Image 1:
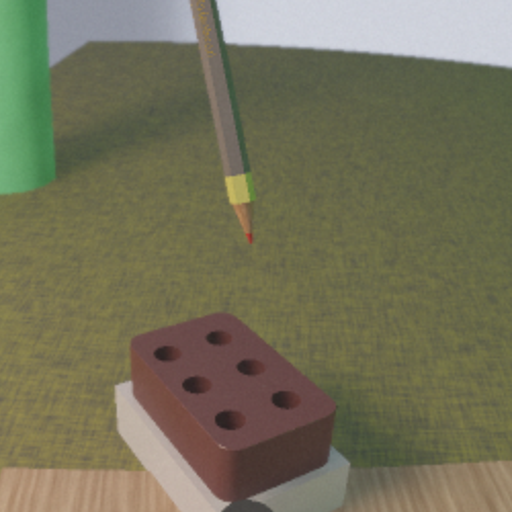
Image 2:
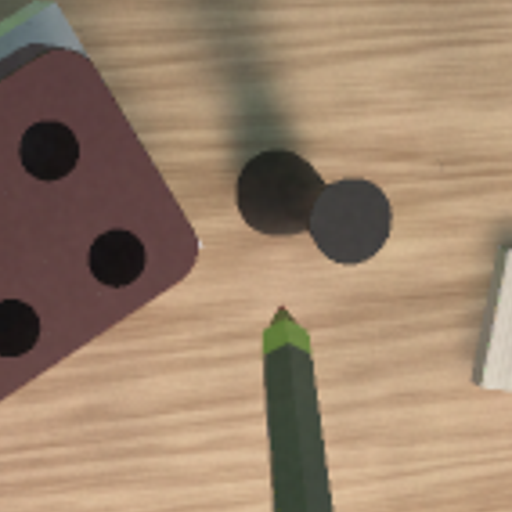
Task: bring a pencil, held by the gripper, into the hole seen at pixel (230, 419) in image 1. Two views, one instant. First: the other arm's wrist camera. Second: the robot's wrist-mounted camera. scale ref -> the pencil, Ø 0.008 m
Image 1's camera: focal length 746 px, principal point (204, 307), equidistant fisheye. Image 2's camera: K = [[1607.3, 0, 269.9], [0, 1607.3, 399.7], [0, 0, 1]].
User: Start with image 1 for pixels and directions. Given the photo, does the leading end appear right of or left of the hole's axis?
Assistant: right

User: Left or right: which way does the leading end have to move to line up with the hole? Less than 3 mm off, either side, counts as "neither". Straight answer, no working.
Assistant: left

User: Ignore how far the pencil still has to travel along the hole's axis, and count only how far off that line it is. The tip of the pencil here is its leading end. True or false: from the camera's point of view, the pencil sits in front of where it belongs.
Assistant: True

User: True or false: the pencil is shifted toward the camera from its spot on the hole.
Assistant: True

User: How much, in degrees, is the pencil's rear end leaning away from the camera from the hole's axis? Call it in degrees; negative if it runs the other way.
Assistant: 15

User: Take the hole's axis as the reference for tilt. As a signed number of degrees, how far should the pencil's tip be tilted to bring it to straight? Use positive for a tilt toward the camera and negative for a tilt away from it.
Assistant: -15°

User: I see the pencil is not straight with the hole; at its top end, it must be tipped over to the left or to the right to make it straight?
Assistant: It must be tipped to the right.

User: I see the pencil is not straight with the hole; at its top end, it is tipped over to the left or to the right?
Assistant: It is tipped to the left.

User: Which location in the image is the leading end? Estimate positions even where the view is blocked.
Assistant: (251, 243)

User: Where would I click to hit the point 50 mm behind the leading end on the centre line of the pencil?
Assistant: (219, 82)

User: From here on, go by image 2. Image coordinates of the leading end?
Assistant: (281, 307)

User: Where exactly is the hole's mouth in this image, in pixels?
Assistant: (117, 258)

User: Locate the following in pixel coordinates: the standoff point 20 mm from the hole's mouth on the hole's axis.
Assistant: (140, 275)

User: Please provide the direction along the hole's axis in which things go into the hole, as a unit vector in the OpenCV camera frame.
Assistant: [-0.31, -0.24, 0.92]

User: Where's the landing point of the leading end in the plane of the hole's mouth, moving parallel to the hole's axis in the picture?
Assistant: (161, 237)

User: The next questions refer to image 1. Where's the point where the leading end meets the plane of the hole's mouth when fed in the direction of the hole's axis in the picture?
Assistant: (241, 436)

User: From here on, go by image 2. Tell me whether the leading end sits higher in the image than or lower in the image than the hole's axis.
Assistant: higher

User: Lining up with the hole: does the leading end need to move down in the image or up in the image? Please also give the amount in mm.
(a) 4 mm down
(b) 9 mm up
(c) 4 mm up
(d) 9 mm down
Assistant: a
